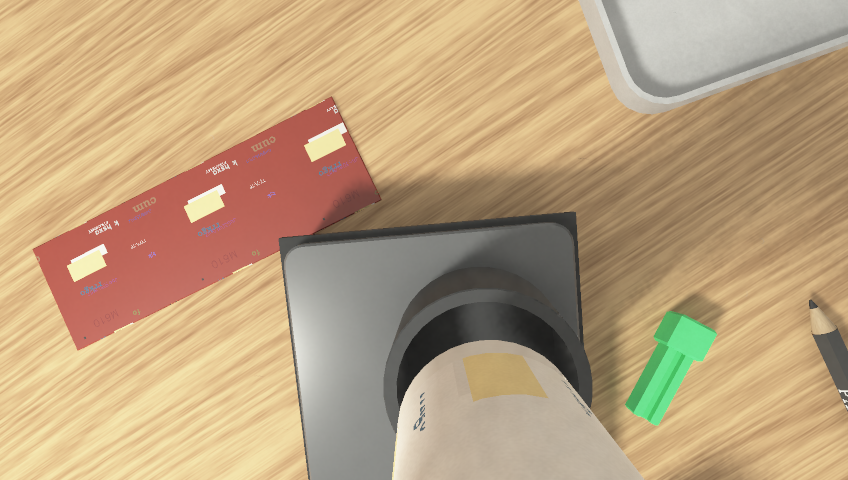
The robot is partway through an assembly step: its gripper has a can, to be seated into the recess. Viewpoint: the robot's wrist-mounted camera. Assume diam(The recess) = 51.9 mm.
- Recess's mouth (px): [486, 390]
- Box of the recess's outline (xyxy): [396, 301, 578, 475]
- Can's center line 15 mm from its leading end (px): [496, 454]
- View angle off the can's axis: 26°
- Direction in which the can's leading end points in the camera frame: [0.00, -0.10, 0.99]
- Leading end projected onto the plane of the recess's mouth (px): [485, 405]

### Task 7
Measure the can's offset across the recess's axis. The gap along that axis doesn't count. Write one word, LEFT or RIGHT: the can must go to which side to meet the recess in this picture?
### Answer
RIGHT

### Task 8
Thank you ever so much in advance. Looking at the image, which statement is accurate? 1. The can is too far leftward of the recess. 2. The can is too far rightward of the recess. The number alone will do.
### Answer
1

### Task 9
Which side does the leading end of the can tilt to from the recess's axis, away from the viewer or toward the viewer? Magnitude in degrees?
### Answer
0°

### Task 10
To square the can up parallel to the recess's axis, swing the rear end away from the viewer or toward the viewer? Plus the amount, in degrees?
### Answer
0°

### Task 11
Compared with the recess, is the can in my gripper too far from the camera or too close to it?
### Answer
It's too far from the camera.

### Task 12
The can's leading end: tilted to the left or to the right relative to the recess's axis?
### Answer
Left
